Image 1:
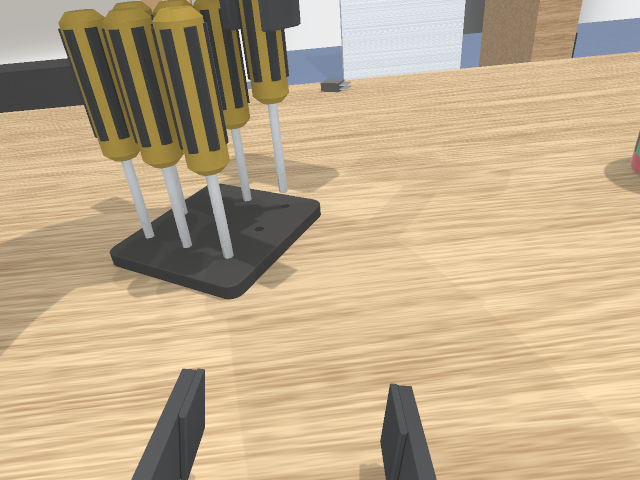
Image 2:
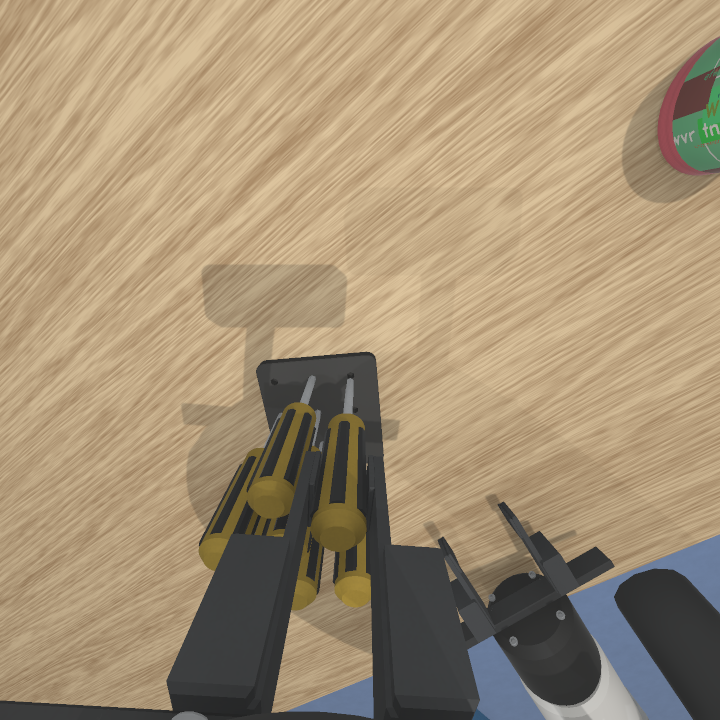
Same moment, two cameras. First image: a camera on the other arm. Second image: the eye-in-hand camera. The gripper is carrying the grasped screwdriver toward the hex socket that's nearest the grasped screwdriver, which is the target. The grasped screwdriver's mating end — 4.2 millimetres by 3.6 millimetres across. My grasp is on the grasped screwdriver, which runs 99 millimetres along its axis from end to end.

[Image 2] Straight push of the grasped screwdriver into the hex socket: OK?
Not yet. Twist the grasped screwdriver 10 degrees counterclockwise, as seen from its tail end. Then guide it straight in.
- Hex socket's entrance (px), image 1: [285, 206]
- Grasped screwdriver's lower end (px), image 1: [283, 191]
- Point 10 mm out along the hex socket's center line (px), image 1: [282, 187]
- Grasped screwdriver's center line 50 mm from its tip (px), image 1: [269, 85]
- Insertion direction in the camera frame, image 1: [0.07, 0.85, 0.53]
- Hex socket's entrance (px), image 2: [350, 375]
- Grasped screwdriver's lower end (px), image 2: [350, 381]
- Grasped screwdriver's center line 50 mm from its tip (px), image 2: [346, 433]
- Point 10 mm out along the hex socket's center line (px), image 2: [350, 383]
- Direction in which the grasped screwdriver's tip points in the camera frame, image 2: [0.01, -0.37, 0.93]
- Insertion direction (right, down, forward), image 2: [0.01, -0.37, 0.93]
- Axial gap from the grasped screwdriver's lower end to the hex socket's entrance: 8 mm
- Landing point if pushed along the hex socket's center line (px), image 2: [350, 375]
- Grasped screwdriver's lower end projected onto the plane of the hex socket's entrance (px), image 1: [285, 206]
